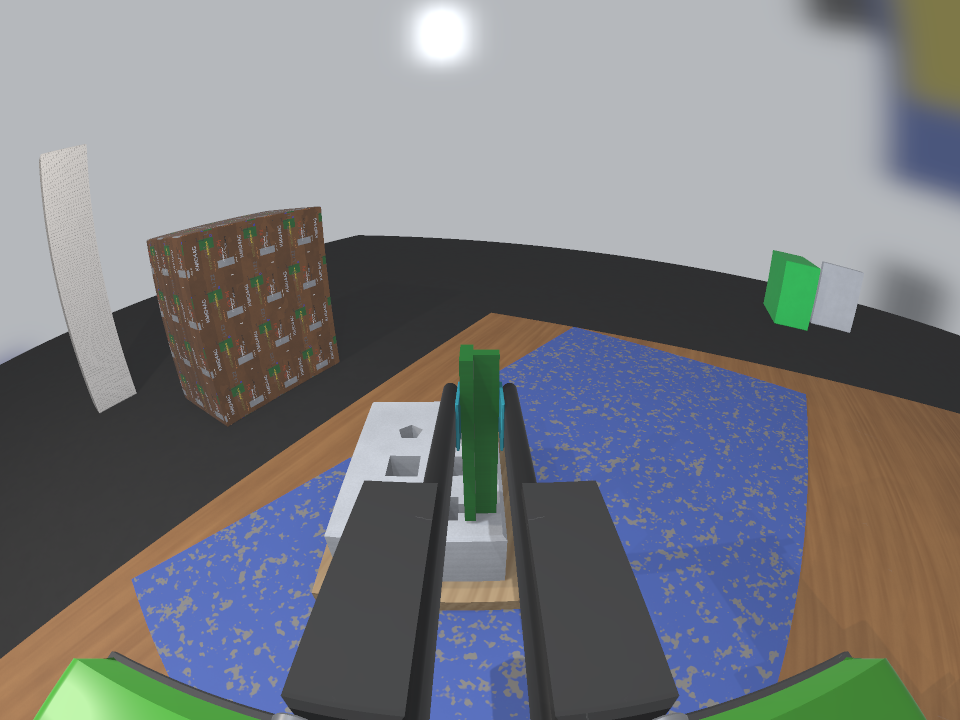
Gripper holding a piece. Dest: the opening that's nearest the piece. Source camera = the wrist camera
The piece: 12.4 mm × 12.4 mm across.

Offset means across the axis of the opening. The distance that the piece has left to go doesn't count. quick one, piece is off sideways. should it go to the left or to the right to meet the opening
to the left

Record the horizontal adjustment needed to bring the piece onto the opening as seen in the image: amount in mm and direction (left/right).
7.7 mm left

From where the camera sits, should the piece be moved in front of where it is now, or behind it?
behind
